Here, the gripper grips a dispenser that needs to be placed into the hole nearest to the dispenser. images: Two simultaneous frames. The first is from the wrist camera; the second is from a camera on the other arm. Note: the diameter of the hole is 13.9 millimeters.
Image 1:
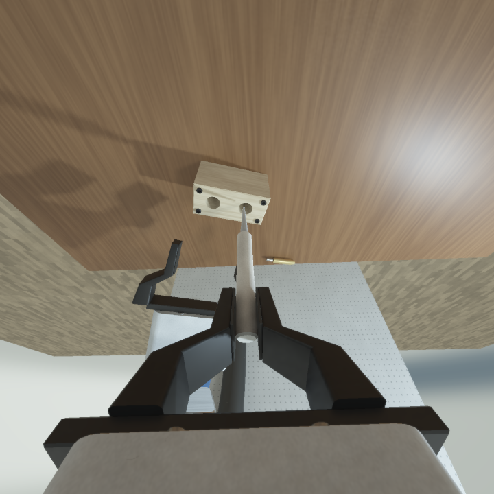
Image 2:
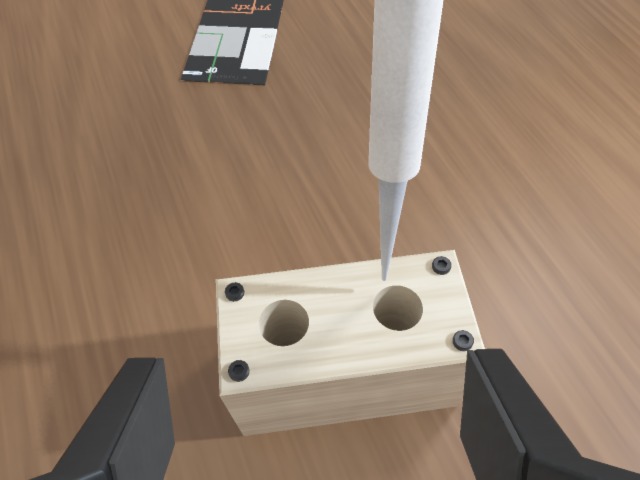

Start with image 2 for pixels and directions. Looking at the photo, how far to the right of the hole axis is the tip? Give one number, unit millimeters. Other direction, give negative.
-5
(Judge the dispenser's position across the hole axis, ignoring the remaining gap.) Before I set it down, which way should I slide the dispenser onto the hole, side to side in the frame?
Right
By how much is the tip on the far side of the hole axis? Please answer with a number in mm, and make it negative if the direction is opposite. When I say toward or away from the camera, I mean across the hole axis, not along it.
5
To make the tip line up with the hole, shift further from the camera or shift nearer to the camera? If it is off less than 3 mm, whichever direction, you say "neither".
Nearer
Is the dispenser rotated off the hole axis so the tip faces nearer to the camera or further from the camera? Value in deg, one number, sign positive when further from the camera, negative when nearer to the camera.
-6
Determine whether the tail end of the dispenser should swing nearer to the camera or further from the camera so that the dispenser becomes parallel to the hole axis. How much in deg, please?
6° nearer
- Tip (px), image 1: (243, 207)
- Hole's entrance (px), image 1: (245, 208)
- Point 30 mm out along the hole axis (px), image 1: (245, 229)
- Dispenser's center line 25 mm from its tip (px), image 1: (244, 222)
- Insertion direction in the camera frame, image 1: [0.00, -0.75, 0.66]
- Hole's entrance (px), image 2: (397, 307)
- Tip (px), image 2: (384, 278)
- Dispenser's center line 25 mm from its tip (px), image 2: (389, 219)
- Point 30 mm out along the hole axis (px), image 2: (409, 252)
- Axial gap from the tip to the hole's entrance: 6 mm
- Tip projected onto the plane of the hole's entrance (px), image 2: (382, 289)
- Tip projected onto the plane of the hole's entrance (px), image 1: (243, 203)
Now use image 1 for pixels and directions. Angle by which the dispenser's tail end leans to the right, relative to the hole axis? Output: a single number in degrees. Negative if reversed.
1
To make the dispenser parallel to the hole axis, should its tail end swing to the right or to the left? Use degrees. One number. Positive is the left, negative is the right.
1
